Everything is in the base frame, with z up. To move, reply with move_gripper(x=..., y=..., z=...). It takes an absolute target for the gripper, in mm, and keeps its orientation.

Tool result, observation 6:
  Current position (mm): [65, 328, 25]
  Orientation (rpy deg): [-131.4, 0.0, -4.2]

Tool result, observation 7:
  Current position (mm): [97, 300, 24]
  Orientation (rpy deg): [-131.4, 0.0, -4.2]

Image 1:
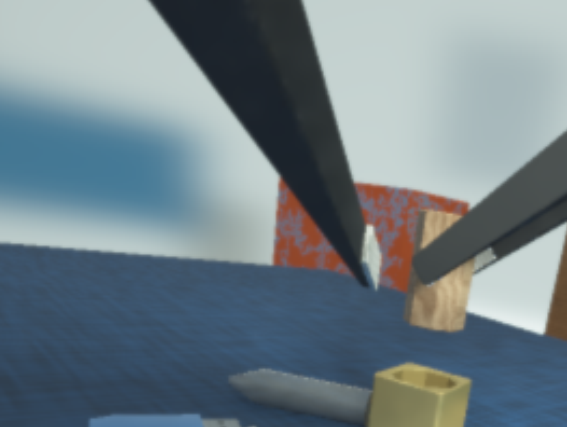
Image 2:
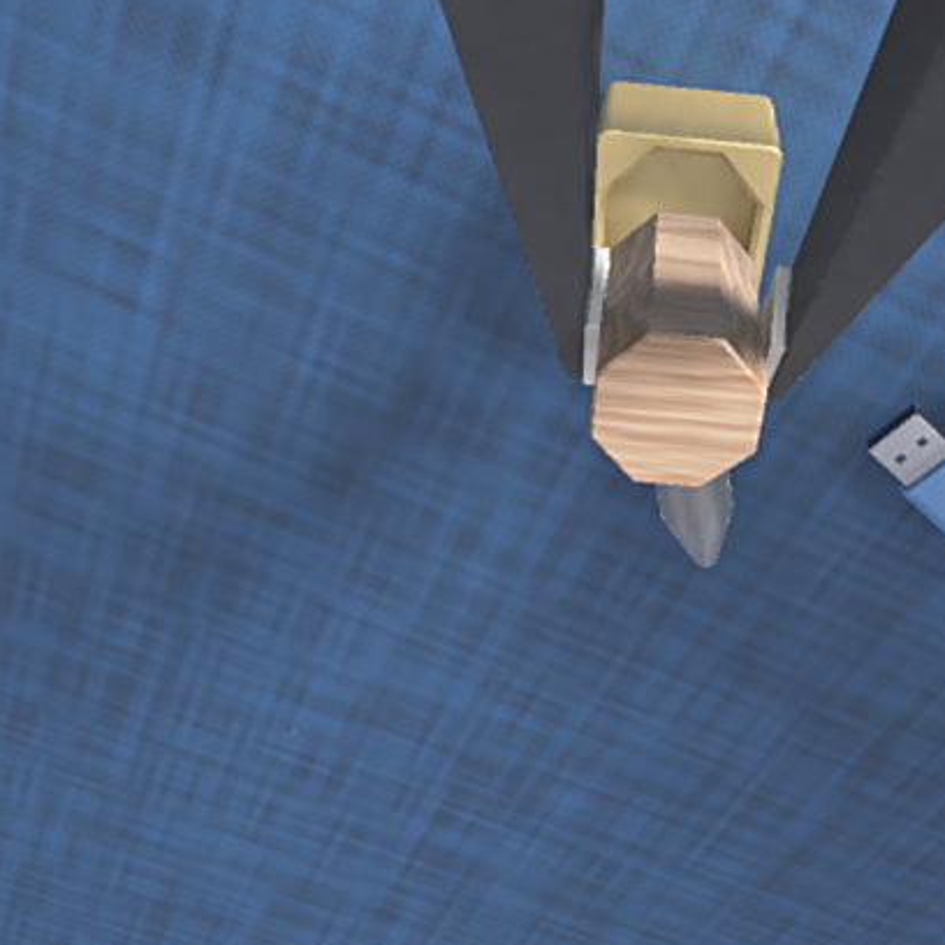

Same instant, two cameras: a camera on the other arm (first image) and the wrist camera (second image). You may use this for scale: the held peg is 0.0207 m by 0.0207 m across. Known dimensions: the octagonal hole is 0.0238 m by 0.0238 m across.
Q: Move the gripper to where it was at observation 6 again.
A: move_gripper(x=65, y=328, z=25)

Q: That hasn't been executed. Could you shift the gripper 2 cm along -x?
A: move_gripper(x=77, y=300, z=24)
